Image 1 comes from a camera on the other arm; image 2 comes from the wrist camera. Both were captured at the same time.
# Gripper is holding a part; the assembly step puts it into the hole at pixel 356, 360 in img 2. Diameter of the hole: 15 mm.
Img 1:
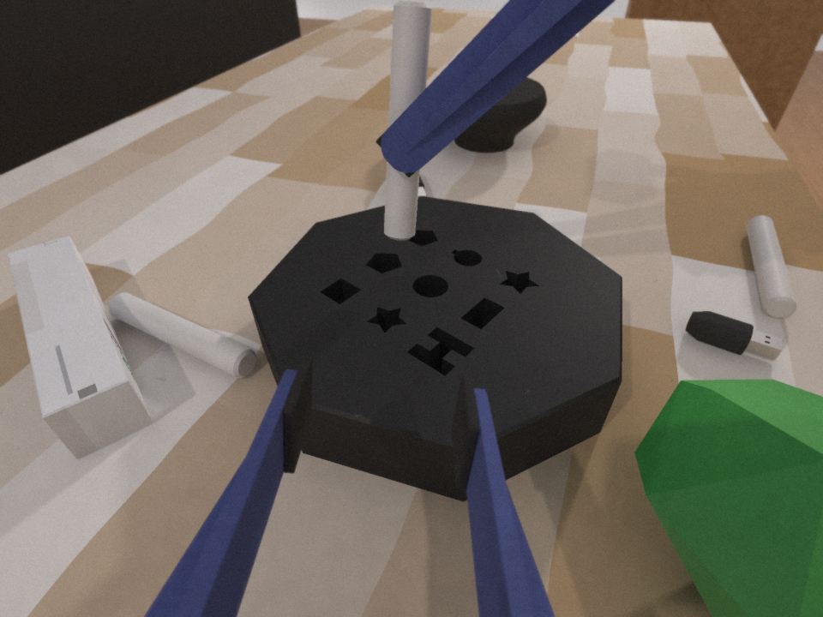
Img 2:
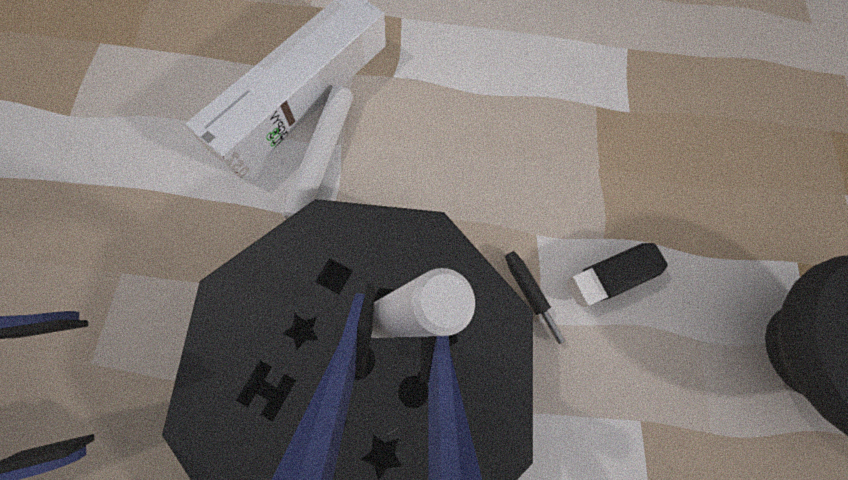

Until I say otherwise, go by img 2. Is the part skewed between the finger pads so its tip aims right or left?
left

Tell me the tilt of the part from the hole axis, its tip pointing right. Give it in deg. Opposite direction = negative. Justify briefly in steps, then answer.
Tip at [376, 320]
50 mm back along its center line: [406, 311]
If it were straight, that would be at [367, 305]
The difference has a component of 39.4 px right
At about 3.8 px/mm, that's 39.4 / 3.8 = 10.4 mm
Its rear end leans asin(10.4 / 50) = 12° that way, so its tip points left
Final answer: -12

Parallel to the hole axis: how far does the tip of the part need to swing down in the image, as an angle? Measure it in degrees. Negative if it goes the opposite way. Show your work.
Tip at [376, 320]
50 mm back along its center line: [406, 311]
If it were straight, that would be at [367, 305]
The difference has a component of 5.3 px down in the image
At about 3.82 px/mm, that's 5.3 / 3.82 = 1.4 mm
Its rear end leans asin(1.4 / 50) = 2° that way, so its tip points up in the image
Final answer: 2

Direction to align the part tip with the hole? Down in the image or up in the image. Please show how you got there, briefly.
Tip at [376, 320], hole at [356, 360]
Gap along the axis ≈ 17.3 mm
Pushed straight in, it lands at [377, 323]
Its miss has a component of 37.2 px up in the image
Scale that way ≈ 2.44 px/mm
Offset = 37.2 / 2.44 = 15.2 mm
Final answer: down
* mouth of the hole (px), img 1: [430, 285]
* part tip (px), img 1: [399, 235]
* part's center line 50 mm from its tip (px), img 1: [406, 106]
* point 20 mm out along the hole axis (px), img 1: [431, 245]
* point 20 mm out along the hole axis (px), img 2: [351, 362]
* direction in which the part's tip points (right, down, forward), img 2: [-0.27, 0.24, 0.93]
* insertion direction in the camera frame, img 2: [-0.06, 0.27, 0.96]
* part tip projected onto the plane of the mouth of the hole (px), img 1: [400, 269]
